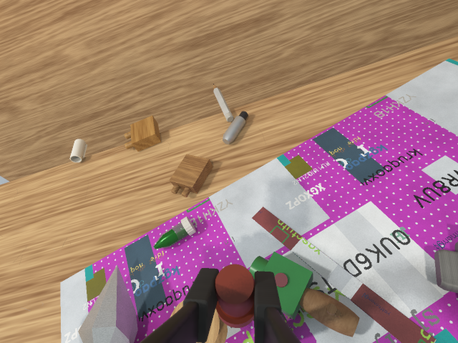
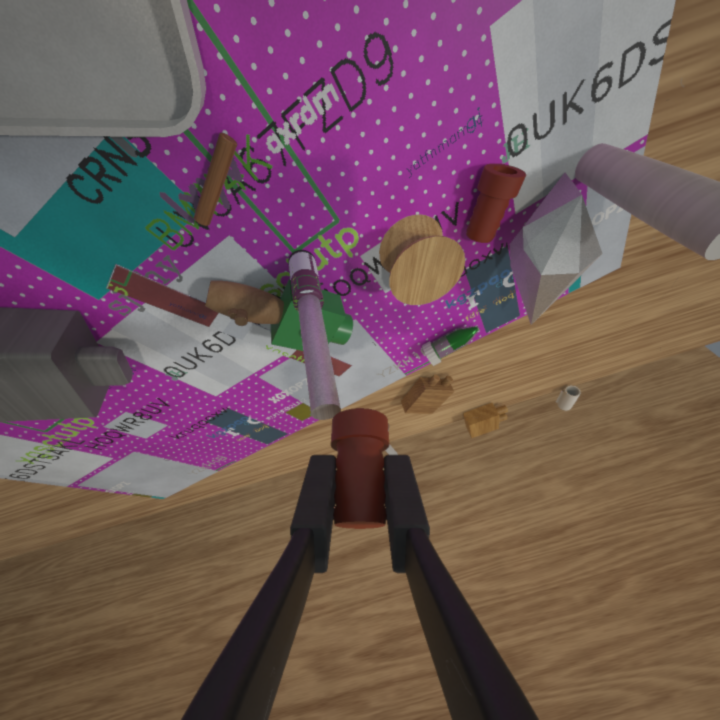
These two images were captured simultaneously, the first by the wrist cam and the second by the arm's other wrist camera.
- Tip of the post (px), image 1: (261, 312)
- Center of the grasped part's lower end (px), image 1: (237, 304)
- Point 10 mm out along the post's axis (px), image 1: (258, 309)
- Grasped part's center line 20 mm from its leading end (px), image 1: (235, 293)
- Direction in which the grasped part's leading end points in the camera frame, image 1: [0.05, 0.64, 0.76]
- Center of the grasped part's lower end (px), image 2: (360, 420)
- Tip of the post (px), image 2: (326, 412)
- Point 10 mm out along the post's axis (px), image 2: (330, 437)
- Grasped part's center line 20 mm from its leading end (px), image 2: (360, 477)
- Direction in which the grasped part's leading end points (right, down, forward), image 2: [0.00, -0.81, 0.59]
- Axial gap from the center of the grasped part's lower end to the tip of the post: 4.5 mm
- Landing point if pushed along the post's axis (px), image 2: (357, 410)
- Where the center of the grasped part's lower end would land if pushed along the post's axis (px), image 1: (239, 306)
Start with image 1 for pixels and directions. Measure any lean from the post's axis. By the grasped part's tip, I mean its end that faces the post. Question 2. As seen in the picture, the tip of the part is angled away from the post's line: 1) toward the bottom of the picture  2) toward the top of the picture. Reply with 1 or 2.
1
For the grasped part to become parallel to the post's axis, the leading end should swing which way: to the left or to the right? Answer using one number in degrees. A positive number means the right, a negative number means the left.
+12
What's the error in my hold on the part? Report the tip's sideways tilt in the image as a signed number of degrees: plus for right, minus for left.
-12°
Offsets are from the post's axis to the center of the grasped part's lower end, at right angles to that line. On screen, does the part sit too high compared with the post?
Yes
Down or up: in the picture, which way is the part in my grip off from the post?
up
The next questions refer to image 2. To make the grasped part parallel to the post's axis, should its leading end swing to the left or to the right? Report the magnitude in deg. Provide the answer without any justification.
Left, 12°
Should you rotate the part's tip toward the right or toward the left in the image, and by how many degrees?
Toward the left, 12°
